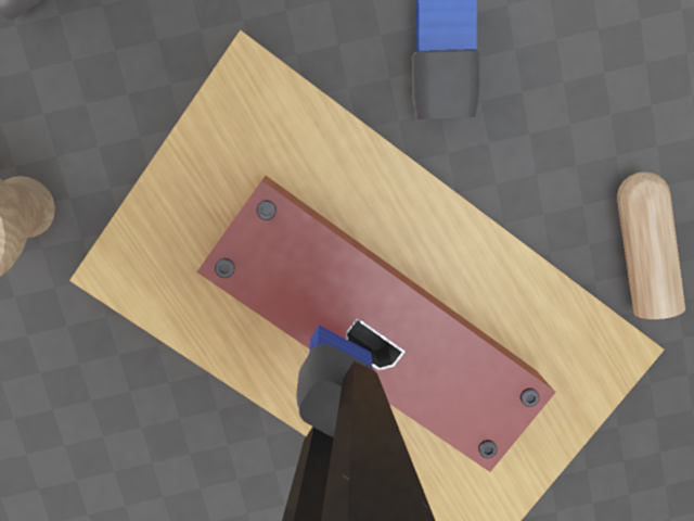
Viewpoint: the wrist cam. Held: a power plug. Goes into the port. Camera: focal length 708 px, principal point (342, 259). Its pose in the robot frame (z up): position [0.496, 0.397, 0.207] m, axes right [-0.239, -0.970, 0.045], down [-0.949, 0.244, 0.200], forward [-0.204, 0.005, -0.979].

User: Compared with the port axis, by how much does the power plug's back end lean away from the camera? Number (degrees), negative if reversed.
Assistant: 4
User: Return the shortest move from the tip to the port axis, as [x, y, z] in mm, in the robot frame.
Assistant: [-5.6, -8.8, 0.0]
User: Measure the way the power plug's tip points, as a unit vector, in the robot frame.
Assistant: [0.08, -0.05, -1.00]
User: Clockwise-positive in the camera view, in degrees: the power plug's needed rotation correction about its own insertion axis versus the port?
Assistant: 6°
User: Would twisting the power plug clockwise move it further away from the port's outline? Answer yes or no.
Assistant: No
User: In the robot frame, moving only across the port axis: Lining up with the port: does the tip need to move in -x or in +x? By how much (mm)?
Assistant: -x, 5.6 mm
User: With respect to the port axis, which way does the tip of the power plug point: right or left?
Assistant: Right
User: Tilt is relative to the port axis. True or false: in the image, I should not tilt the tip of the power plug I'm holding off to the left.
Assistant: False
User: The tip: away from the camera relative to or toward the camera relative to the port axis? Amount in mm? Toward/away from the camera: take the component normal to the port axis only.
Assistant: Toward, 5.1 mm
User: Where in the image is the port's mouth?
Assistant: (371, 346)
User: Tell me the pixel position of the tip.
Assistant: (337, 349)
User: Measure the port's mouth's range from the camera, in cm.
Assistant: 19.7 cm
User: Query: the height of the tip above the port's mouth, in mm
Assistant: 11.7 mm
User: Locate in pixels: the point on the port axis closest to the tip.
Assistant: (375, 361)
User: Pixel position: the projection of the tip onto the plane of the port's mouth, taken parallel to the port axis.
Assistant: (336, 335)
